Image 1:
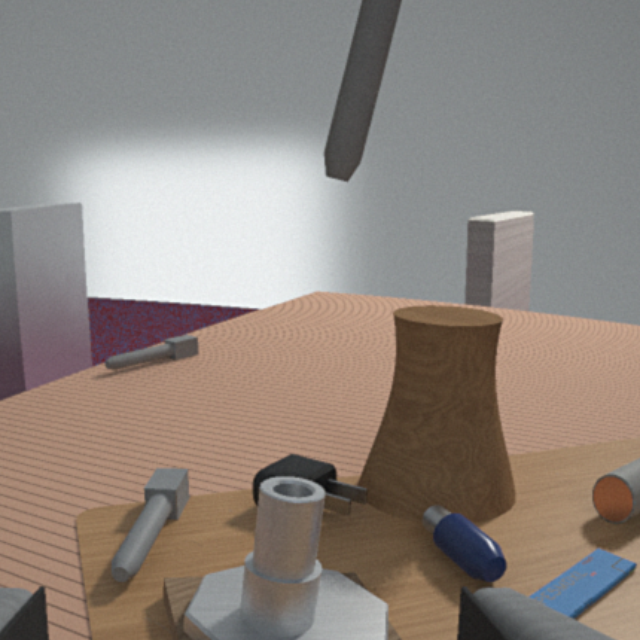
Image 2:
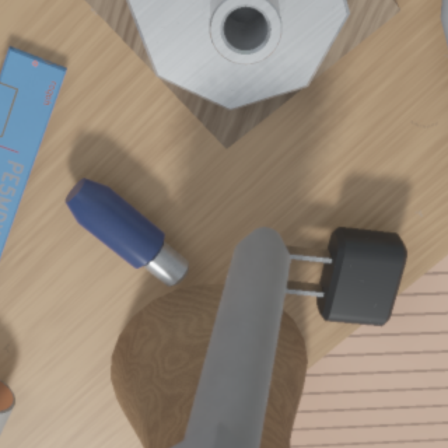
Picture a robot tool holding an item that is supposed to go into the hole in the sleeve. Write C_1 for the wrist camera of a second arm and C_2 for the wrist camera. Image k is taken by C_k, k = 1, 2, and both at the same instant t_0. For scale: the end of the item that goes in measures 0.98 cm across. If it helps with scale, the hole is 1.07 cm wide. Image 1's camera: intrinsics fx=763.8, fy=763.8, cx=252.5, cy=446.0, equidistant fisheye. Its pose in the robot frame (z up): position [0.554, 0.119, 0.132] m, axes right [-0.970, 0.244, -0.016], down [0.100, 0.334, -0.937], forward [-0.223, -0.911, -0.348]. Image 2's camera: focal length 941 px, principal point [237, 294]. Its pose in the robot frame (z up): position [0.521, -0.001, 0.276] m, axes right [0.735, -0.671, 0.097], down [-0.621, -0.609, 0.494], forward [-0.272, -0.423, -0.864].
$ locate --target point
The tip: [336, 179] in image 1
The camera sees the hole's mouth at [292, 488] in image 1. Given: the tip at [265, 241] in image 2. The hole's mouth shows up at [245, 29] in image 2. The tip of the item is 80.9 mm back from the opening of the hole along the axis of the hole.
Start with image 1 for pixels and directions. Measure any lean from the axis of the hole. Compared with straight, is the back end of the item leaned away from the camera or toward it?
Toward the camera
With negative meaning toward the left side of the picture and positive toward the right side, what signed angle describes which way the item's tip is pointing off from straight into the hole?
-8.0°
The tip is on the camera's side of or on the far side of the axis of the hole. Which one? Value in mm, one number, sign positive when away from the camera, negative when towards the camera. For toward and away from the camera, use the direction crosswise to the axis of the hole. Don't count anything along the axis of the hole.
10
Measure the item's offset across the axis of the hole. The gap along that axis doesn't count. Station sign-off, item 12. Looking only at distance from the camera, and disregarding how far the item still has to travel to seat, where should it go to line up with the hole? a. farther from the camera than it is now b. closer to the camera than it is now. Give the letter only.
b
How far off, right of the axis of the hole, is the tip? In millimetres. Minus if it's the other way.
2
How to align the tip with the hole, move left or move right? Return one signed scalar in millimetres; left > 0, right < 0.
2
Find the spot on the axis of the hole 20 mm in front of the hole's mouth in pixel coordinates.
[301, 416]
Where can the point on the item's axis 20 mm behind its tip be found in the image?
[355, 105]
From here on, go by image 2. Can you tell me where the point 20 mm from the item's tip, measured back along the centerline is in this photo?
[251, 307]
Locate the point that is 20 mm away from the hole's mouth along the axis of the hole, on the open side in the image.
[247, 59]
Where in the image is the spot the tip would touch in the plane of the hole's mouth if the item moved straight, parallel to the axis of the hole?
[253, 72]
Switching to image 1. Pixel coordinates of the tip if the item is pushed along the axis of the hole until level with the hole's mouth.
[302, 475]
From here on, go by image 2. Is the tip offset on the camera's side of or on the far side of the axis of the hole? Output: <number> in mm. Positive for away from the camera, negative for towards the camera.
11
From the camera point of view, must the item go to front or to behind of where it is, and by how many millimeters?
To front, 11 mm
